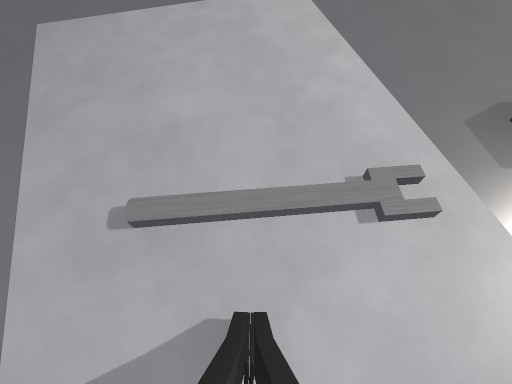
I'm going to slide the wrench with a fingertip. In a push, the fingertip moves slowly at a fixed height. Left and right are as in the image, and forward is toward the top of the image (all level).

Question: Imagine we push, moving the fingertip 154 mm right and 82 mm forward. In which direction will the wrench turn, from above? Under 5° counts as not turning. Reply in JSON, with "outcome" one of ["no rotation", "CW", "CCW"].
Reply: {"outcome": "no rotation"}

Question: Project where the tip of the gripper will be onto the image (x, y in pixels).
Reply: [465, 202]

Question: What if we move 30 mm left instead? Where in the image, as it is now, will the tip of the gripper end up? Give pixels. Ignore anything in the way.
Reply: [196, 327]
